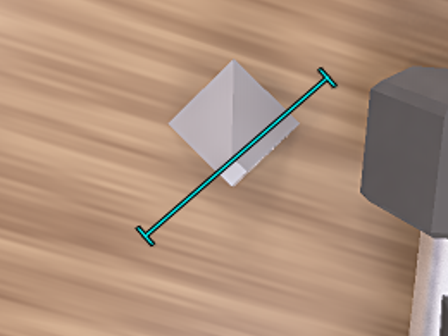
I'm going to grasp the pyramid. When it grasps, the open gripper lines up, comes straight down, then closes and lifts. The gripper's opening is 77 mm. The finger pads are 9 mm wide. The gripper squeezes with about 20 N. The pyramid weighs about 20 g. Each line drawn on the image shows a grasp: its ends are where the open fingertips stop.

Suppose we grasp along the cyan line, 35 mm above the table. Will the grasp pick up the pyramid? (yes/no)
yes
